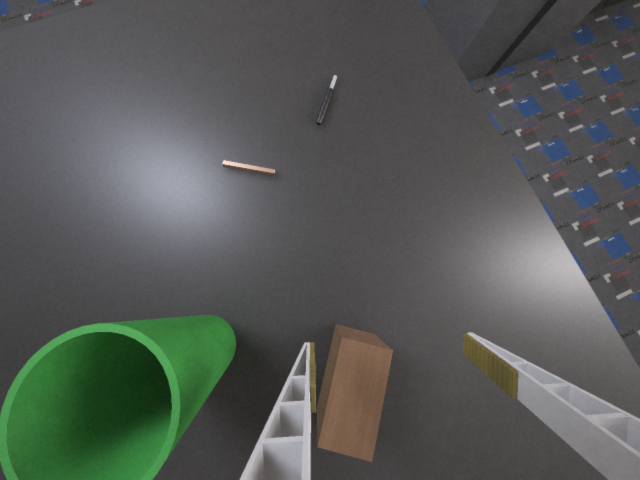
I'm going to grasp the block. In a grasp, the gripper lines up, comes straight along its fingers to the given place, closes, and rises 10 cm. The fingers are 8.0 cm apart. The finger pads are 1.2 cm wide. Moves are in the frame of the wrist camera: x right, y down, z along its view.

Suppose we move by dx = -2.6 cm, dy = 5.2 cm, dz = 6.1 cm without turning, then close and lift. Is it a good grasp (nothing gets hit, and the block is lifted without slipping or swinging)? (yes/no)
yes
